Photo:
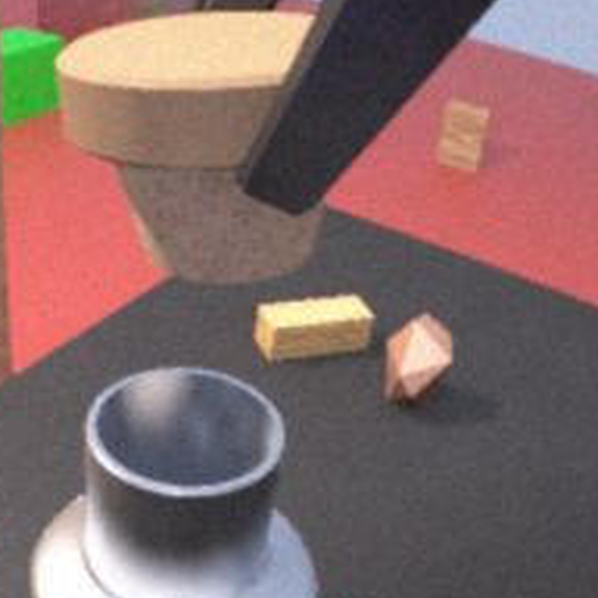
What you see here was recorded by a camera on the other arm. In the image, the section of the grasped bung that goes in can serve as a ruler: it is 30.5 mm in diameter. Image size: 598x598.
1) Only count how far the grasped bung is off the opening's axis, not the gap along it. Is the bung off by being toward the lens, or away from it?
Toward the lens, 5.8 mm.
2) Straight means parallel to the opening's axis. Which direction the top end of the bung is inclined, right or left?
It is inclined to the left.
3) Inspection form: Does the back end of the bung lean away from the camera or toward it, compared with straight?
The back end leans 2° away from the camera.
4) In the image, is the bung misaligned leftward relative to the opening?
No
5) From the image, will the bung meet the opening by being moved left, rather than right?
Yes
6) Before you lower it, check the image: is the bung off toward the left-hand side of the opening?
No
